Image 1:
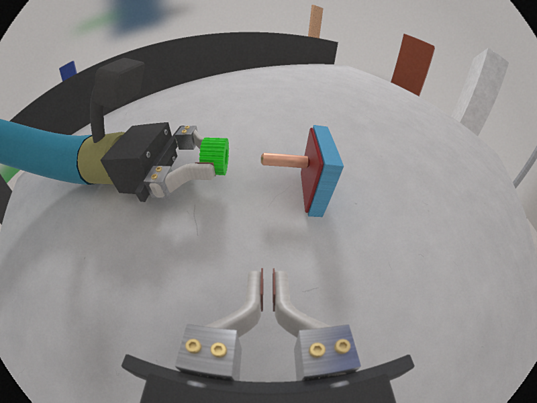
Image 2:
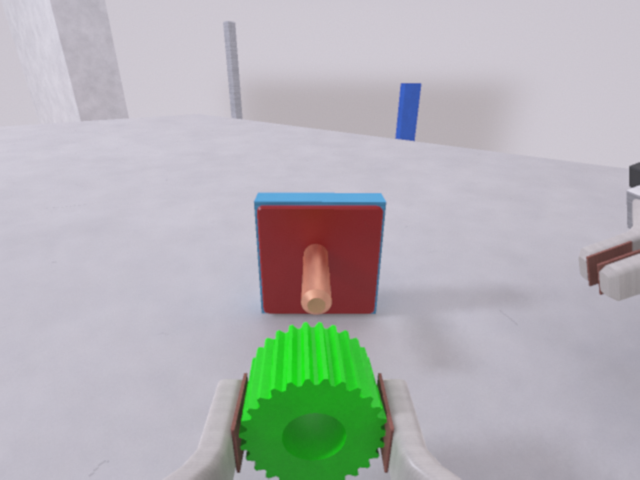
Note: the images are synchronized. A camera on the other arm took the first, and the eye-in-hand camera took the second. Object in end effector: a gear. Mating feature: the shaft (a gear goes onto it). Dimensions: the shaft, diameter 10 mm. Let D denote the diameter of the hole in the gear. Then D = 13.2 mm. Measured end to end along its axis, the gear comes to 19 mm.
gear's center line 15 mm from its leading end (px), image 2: (313, 422)
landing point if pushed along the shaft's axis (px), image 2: (311, 307)
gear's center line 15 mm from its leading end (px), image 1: (208, 156)
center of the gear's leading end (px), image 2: (310, 372)
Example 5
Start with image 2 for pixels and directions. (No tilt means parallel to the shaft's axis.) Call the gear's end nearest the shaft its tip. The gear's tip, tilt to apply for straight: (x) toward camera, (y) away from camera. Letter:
x
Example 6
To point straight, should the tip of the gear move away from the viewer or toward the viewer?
toward
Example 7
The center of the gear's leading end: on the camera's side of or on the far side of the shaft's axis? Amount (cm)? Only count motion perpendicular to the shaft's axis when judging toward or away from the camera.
far side, 0.07 cm
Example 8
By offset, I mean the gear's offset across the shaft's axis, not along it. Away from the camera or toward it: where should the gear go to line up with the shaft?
Toward it
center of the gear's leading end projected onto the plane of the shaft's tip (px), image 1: (261, 158)
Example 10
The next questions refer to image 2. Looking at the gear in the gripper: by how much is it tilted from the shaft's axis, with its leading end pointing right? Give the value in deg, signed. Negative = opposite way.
-2
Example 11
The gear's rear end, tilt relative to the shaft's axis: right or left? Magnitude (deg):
right, 2°
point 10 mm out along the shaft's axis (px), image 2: (316, 325)
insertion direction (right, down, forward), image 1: [1.00, 0.06, 0.02]
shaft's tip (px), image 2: (316, 305)
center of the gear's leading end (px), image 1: (226, 156)
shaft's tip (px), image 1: (260, 158)
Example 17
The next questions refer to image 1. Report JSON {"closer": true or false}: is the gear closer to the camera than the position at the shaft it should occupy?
{"closer": false}
